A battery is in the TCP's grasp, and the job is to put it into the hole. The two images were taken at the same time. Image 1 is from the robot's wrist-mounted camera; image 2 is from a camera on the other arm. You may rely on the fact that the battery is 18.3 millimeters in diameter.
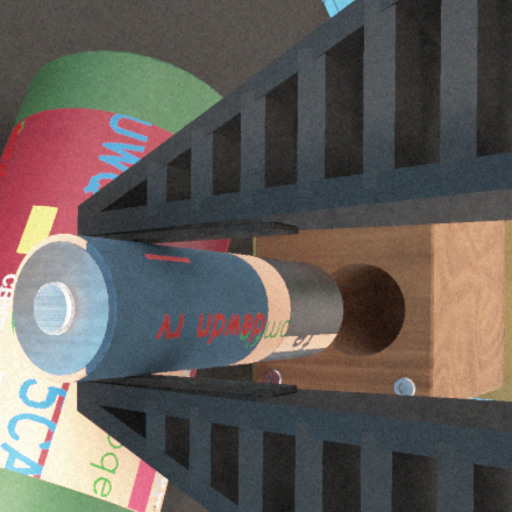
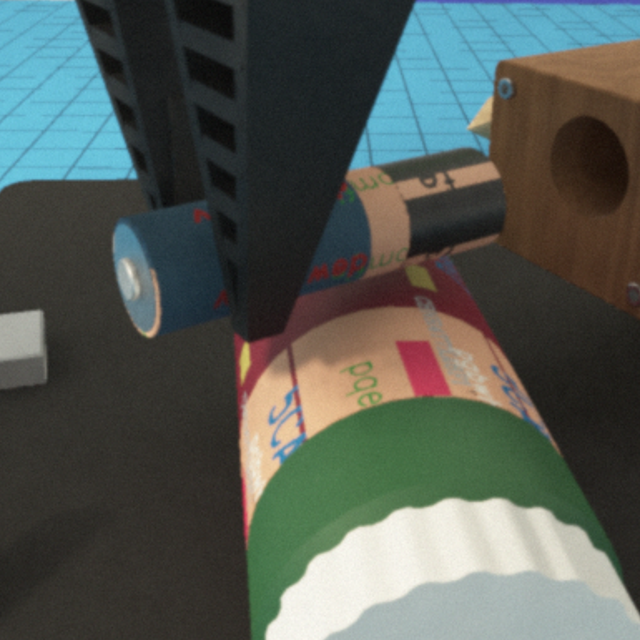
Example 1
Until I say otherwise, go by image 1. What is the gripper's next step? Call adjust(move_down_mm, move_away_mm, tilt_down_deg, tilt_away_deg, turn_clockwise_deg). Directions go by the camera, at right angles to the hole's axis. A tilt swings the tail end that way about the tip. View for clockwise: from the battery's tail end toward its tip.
adjust(0.0, -0.1, 0, 0, 0)
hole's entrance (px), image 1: (358, 310)
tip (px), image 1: (298, 309)
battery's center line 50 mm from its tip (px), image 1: (134, 308)
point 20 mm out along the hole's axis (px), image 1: (319, 309)
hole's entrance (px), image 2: (587, 168)
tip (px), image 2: (473, 196)
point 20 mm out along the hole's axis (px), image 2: (511, 186)
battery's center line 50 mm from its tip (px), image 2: (225, 256)
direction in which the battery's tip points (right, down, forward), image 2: [0.84, -0.21, 0.49]
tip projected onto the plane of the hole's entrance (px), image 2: (587, 168)
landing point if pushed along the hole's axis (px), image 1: (357, 310)
